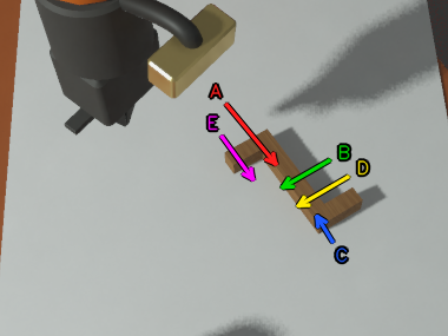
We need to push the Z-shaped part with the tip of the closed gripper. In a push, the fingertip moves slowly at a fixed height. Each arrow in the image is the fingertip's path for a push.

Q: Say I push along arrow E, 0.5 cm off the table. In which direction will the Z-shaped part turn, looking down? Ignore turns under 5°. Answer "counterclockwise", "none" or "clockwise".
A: counterclockwise
